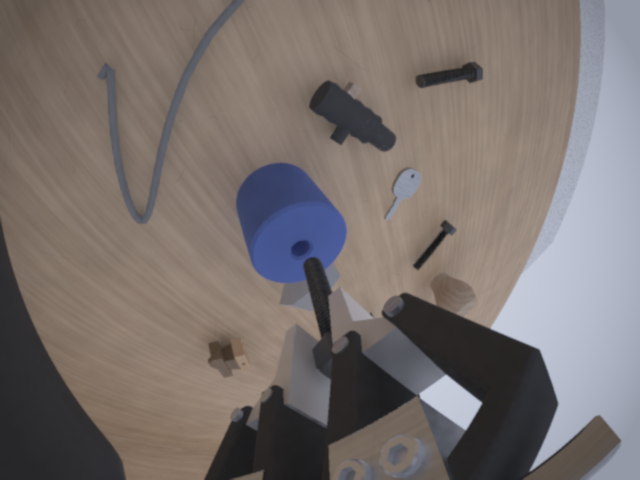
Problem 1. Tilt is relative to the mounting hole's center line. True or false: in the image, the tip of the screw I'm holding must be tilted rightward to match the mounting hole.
False

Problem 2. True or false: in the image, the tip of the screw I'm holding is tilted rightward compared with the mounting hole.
True

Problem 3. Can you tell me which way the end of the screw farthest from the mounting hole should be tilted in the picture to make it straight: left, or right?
Right

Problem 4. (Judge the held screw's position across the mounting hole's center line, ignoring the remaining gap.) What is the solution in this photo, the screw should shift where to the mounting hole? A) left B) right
A

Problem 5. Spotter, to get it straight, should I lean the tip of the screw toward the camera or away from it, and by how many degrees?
Toward the camera, 17°

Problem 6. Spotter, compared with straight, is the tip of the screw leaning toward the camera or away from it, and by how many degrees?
Away from the camera, 17°

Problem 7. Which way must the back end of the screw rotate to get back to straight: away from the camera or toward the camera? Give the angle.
Away from the camera, 17°

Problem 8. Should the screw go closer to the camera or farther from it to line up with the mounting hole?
Closer

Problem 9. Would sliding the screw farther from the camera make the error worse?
Yes

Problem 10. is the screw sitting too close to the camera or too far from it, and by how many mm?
too far from the camera, 3.3 mm
